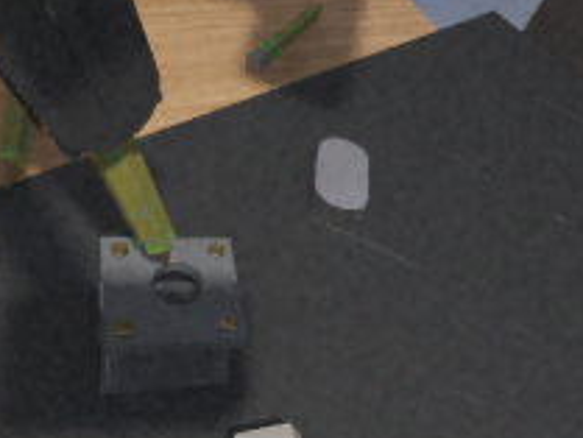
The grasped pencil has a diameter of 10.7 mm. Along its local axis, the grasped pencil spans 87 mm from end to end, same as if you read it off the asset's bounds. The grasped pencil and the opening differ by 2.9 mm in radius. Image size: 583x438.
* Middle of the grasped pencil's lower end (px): (167, 261)
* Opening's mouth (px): (178, 283)
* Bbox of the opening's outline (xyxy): [151, 261, 204, 305]
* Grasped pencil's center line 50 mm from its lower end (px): (121, 166)
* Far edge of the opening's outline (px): (183, 262)
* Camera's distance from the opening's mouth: 19.5 cm
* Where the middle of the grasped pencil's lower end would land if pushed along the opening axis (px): (164, 275)
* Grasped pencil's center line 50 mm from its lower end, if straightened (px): (192, 144)

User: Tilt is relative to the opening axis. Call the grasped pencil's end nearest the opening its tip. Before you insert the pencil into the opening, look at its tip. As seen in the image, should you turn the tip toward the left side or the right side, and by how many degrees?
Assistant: The left side, 17 degrees

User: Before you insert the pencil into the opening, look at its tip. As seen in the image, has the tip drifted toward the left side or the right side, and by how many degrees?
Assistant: The right side, 17 degrees

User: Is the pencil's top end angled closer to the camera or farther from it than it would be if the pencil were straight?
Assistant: It's angled closer to the camera.

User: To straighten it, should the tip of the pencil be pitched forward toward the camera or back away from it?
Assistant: The tip should be pitched forward toward the camera.
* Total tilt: 21°
